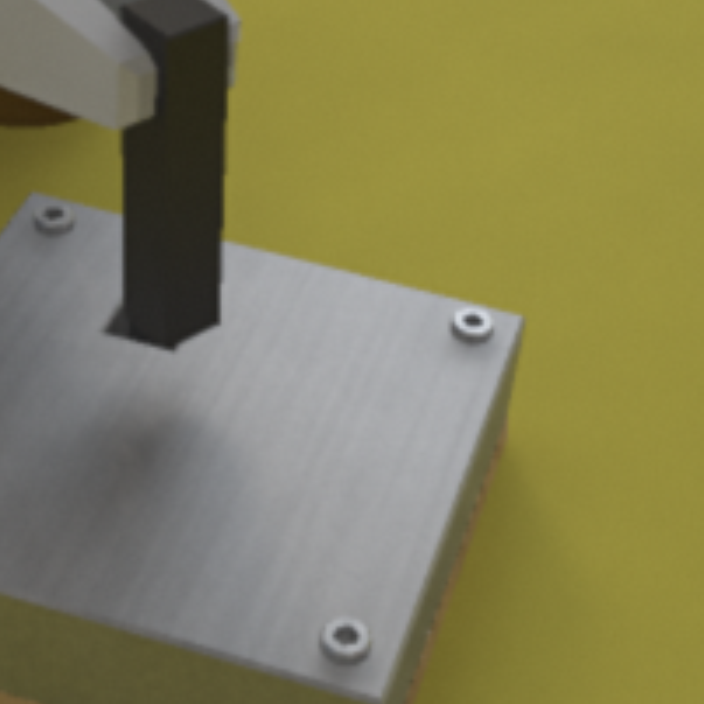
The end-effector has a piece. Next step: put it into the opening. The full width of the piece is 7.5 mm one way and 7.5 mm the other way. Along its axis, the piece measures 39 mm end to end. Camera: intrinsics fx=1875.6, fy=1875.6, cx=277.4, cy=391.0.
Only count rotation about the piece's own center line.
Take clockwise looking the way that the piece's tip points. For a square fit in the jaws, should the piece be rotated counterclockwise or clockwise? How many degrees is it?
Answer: 0°
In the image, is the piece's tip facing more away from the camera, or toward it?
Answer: Away
